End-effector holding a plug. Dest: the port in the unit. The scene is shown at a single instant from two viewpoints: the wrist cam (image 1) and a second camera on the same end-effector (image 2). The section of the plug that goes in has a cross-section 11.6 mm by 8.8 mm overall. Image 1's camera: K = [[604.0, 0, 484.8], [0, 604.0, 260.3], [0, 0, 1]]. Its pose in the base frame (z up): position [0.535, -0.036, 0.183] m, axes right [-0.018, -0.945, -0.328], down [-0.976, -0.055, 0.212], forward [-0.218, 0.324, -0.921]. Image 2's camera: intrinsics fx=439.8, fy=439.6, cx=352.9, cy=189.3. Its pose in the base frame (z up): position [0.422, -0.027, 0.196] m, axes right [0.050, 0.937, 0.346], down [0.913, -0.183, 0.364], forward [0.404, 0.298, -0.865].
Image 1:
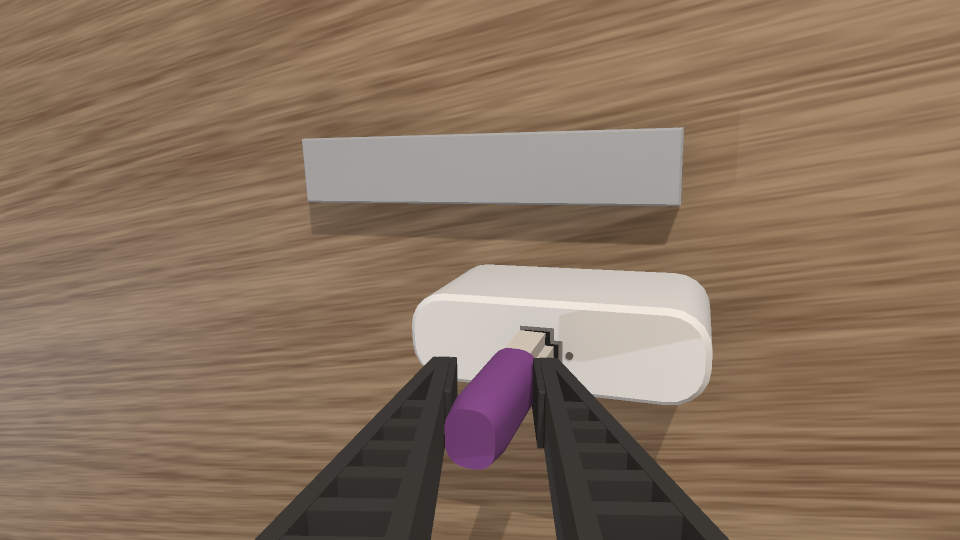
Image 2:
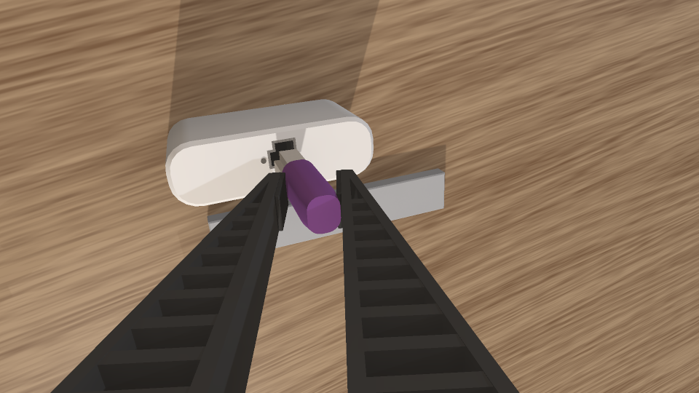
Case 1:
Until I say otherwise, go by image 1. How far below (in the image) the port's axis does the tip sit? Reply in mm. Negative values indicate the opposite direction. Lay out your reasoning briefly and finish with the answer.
Tip at (532, 352), port at (537, 352)
Gap along the axis ≈ 4.7 mm
Pushed straight in, it lands at (536, 346)
Its miss has a component of 5.8 px toward the top of the picture
Scale that way ≈ 3.61 px/mm
Offset = 5.8 / 3.61 = 1.6 mm
Answer: -1.6

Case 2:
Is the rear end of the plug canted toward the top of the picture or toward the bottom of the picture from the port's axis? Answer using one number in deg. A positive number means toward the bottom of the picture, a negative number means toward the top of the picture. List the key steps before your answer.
Tip at (532, 352)
30 mm back along its center line: (495, 403)
If it were straight, that would be at (495, 403)
The difference has a component of 0.0 px toward the top of the picture
At about 4.43 px/mm, that's 0.0 / 4.43 = 0.0 mm
Its rear end leans asin(0.0 / 30) = 0° that way
Answer: 0
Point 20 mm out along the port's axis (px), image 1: (515, 383)
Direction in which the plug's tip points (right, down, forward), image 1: [0.33, -0.21, 0.92]
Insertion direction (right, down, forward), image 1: [0.33, -0.21, 0.92]
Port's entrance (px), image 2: (285, 156)
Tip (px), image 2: (289, 164)
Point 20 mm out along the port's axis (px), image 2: (298, 174)
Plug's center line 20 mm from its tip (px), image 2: (302, 183)
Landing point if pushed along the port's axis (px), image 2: (286, 160)

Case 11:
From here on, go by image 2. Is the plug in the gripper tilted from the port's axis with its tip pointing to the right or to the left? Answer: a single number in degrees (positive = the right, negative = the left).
0
